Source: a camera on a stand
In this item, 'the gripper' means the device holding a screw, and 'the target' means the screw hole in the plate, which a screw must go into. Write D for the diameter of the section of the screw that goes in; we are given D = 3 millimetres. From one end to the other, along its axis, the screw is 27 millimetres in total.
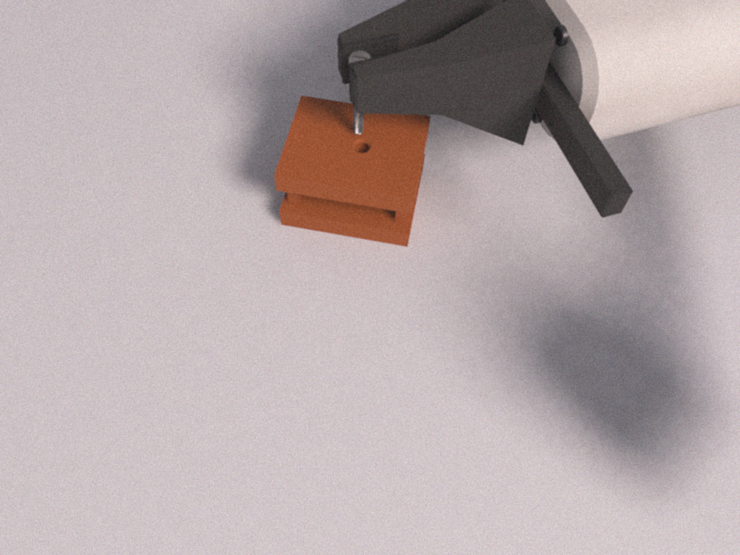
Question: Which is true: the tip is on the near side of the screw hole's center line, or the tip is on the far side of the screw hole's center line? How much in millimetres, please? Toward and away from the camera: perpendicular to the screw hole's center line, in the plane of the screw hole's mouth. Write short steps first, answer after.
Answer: Tip at [358, 130], screw hole at [361, 146]
Gap along the axis ≈ 1.4 mm
Pushed straight in, it lands at [358, 134]
Its miss has a component of 11.7 px to the far side
Scale that way ≈ 2.58 px/mm
Offset = 11.7 / 2.58 = 4.5 mm
=> Far side, 4.5 mm

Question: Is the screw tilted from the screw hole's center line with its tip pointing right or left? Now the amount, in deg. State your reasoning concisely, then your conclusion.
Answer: Tip at [358, 130]
20 mm back along its center line: [359, 78]
If it were straight, that would be at [359, 78]
The difference has a component of 0.0 px right
At about 3.74 px/mm, that's 0.0 / 3.74 = 0.0 mm
Its tail end leans asin(0.0 / 20) = 0° that way
=> 0°
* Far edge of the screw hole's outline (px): [361, 140]
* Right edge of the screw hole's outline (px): [369, 146]
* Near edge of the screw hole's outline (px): [361, 151]
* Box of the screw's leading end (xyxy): [353, 127, 363, 134]
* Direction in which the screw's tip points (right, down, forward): [-0.02, 0.51, 0.86]
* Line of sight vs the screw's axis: 43°
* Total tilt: 0°
